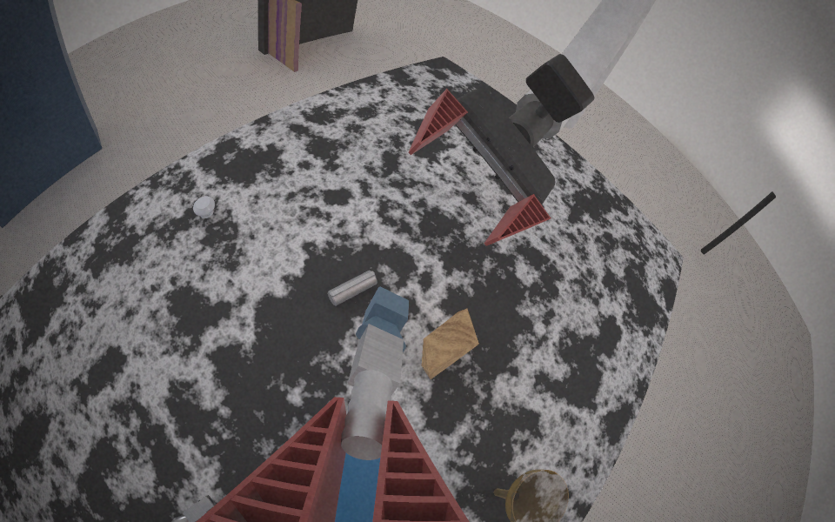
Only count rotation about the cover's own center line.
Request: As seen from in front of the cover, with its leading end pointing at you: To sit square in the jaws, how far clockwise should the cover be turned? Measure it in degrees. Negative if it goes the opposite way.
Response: +27
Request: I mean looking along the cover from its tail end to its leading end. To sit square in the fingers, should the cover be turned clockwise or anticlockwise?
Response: anticlockwise
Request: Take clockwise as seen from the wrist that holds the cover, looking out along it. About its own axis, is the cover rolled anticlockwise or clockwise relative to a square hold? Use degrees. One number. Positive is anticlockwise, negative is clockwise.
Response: -27
